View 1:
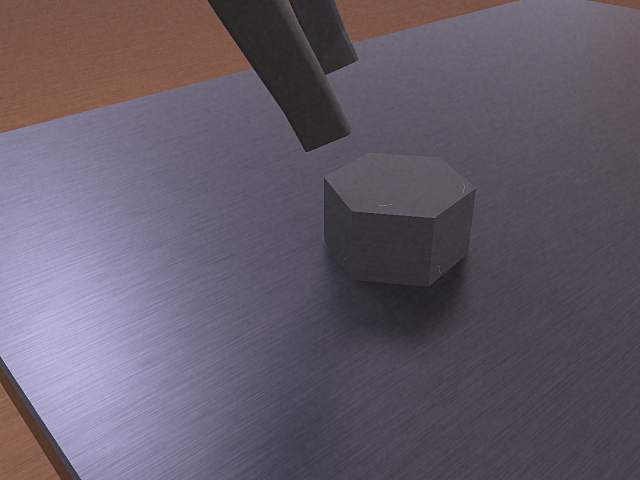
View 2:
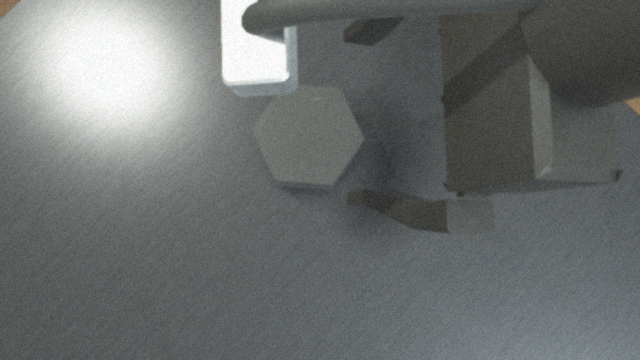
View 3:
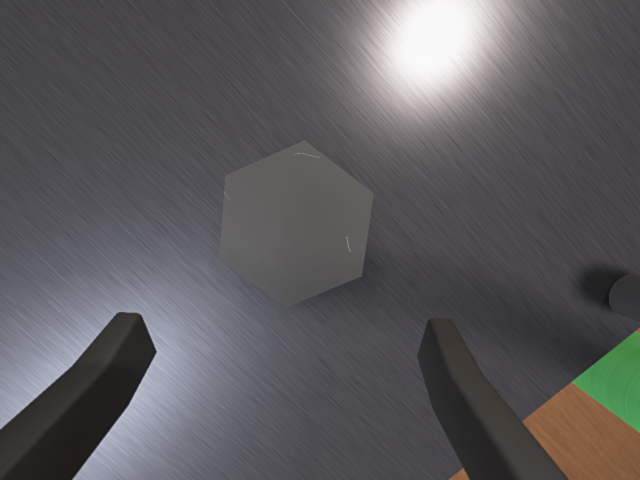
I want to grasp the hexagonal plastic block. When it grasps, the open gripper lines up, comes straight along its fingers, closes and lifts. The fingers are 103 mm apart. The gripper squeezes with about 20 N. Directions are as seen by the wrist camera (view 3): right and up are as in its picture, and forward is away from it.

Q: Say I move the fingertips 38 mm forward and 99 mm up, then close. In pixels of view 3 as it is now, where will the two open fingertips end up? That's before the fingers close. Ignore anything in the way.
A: [191, 113] and [396, 117]

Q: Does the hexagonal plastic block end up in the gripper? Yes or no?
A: No

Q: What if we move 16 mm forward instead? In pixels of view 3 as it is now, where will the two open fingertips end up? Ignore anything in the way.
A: [170, 323] and [409, 327]

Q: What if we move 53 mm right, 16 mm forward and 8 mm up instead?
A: [292, 305] and [532, 310]

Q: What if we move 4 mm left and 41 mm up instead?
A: [140, 226] and [412, 232]

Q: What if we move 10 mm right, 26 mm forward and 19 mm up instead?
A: [201, 276] and [424, 280]
